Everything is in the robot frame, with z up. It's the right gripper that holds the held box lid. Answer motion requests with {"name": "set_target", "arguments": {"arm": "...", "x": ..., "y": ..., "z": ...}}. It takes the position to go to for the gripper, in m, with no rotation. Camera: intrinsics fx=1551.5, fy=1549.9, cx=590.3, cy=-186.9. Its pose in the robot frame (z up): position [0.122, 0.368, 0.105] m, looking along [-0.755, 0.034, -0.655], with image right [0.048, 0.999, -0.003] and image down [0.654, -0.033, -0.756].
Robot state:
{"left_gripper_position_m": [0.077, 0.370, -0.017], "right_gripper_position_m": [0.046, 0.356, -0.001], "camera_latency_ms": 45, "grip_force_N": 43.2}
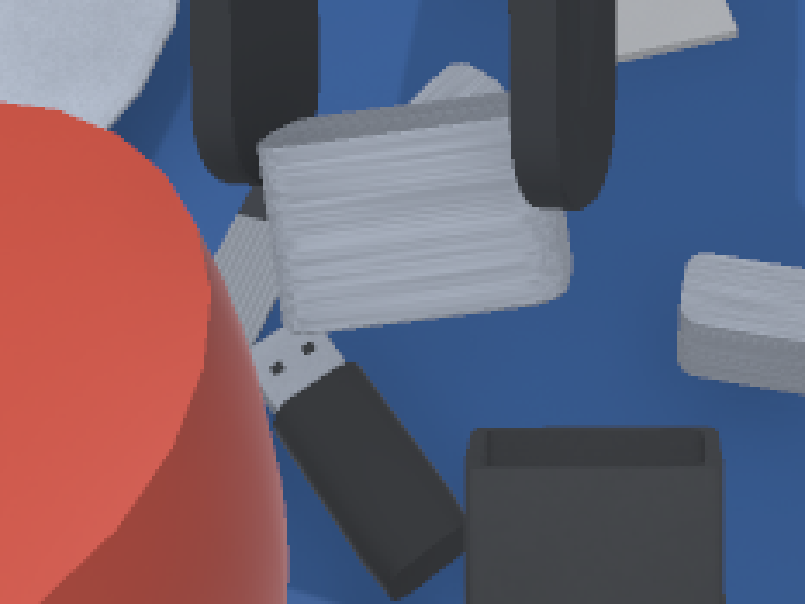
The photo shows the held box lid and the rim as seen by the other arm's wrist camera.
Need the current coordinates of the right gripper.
[0.046, 0.356, -0.001]
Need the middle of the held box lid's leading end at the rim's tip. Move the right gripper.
{"name": "set_target", "arguments": {"arm": "right", "x": 0.060, "y": 0.369, "z": 0.001}}
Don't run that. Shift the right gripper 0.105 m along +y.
{"name": "set_target", "arguments": {"arm": "right", "x": 0.046, "y": 0.461, "z": -0.001}}
